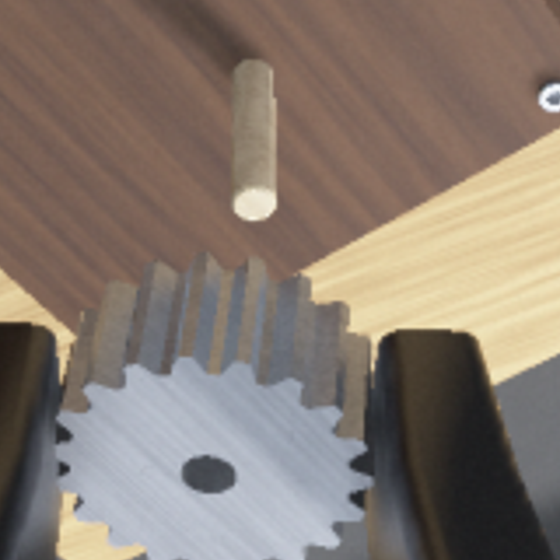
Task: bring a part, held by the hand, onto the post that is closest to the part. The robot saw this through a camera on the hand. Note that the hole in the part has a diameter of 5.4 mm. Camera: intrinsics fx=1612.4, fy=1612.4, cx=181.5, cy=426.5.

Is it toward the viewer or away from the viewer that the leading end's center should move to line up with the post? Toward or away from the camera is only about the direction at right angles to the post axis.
away
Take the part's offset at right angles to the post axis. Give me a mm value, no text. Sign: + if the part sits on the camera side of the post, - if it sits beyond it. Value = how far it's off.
5
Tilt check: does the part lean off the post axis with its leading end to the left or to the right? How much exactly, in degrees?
5.1° right
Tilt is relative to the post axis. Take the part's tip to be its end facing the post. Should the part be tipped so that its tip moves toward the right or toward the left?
Its tip should move toward the left.
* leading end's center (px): (223, 370)
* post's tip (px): (253, 204)
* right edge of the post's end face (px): (275, 204)
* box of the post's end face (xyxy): [231, 187, 275, 222]
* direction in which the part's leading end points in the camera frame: [0.12, -0.72, 0.68]
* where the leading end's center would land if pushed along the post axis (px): (226, 173)
